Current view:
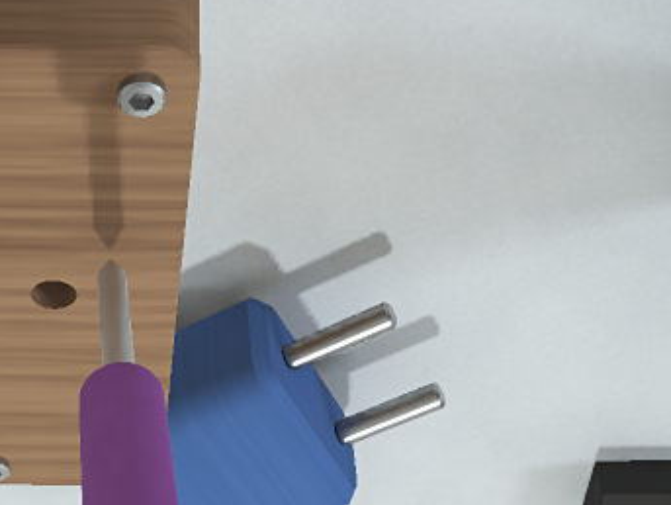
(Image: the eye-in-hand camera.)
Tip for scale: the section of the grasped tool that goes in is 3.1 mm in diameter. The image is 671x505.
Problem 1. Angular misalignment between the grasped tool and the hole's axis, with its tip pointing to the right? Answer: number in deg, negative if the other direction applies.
-2
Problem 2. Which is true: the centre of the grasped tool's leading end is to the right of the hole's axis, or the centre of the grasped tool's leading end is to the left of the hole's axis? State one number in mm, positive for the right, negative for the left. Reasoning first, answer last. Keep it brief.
Tip at (110, 261), hole at (53, 294)
Gap along the axis ≈ 1.5 mm
Pushed straight in, it lands at (110, 250)
Its miss has a component of 55.7 px to the right
Scale that way ≈ 9.0 px/mm
Offset = 55.7 / 9.0 = 6.2 mm
Answer: +6.2
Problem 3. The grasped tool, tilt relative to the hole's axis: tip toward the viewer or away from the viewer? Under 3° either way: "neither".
away
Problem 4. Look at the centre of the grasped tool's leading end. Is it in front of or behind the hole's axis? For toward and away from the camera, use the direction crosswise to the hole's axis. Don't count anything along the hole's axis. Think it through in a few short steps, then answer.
Tip at (110, 261), hole at (53, 294)
Gap along the axis ≈ 1.5 mm
Pushed straight in, it lands at (110, 250)
Its miss has a component of 46.0 px toward the viewer
Scale that way ≈ 5.58 px/mm
Offset = 46.0 / 5.58 = 8.2 mm
Answer: in front
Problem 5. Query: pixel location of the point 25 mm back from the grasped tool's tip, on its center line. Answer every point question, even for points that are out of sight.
(118, 362)
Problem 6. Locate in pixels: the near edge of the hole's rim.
(53, 280)
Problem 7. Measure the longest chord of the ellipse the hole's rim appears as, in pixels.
46
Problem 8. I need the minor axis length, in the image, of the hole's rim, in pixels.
28
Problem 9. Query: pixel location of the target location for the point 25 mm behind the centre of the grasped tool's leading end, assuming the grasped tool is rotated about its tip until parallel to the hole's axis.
(107, 459)
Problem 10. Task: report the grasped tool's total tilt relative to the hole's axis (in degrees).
30
